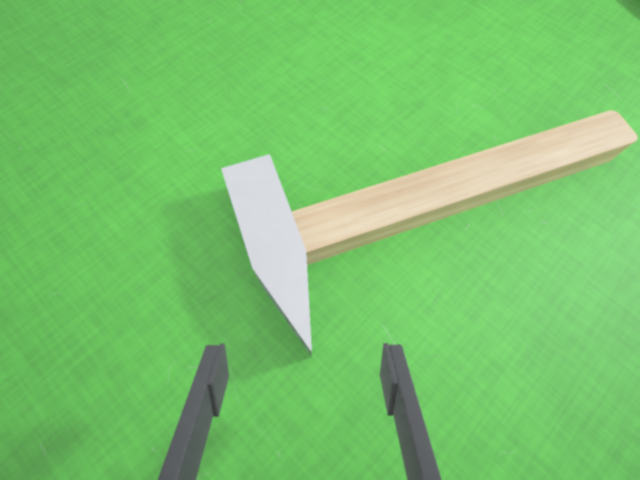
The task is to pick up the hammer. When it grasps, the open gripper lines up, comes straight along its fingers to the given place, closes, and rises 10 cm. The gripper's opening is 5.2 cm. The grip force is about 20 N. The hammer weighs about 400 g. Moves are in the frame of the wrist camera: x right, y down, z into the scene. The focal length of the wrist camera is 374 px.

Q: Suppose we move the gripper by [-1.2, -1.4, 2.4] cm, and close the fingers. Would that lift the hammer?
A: No

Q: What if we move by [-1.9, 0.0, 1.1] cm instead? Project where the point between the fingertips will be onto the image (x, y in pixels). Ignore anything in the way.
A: [253, 349]

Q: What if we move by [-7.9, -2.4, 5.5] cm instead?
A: [145, 274]

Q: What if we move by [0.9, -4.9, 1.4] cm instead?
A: [330, 216]

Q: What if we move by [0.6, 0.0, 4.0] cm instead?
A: [322, 330]

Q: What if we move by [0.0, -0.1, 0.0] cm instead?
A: [304, 356]

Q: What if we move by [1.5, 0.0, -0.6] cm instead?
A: [350, 365]
